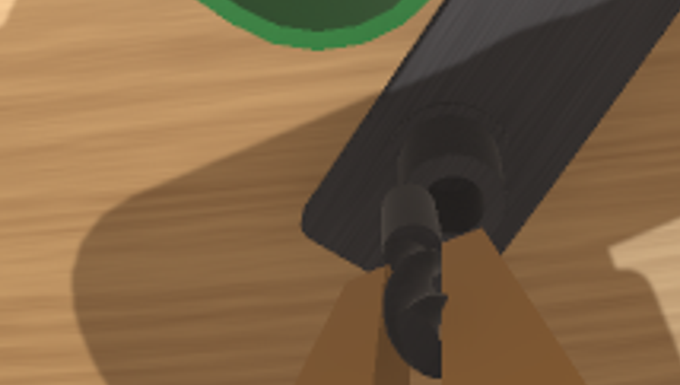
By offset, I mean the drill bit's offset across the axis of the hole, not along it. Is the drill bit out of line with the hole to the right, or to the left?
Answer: left
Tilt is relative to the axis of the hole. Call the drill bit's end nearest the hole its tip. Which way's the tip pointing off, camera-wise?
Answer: Away from the camera.
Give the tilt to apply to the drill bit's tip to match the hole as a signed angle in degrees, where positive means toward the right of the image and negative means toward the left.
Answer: +2°
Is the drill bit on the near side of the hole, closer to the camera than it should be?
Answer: Yes
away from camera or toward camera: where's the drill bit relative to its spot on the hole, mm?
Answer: toward camera, 5.3 mm
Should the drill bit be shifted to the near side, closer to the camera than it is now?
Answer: No
